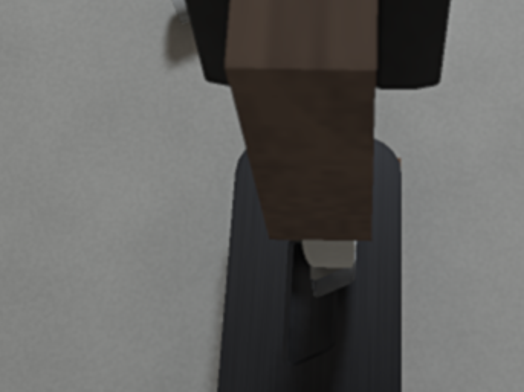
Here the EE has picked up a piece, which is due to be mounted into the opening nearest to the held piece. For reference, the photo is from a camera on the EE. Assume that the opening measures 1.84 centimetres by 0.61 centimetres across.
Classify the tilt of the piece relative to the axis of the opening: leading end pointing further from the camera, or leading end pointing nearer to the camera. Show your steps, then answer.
If it were straight, the piece would be seen about 22° from end-on
It's seen about 19° from end-on
Its back end leans 22 - 19 = 3° nearer to the camera, so its leading end points further from the camera
Answer: further
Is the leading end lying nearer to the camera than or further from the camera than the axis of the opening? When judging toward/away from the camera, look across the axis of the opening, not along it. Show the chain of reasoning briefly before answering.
Leading end at [336, 238], opening at [311, 299]
Gap along the axis ≈ 4.3 mm
Pushed straight in, it lands at [336, 249]
Its miss has a component of 47.6 px further from the camera
Scale that way ≈ 6.42 px/mm
Offset = 47.6 / 6.42 = 7.4 mm
Answer: further
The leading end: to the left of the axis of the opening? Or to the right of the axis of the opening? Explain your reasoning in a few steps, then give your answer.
Leading end at [336, 238], opening at [311, 299]
Gap along the axis ≈ 4.3 mm
Pushed straight in, it lands at [336, 249]
Its miss has a component of 30.6 px to the right
Scale that way ≈ 6.8 px/mm
Offset = 30.6 / 6.8 = 4.5 mm
Answer: right
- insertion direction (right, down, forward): [-0.01, 0.44, 0.90]
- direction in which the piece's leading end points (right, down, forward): [-0.01, 0.40, 0.92]
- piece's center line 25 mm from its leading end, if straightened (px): [331, 163]
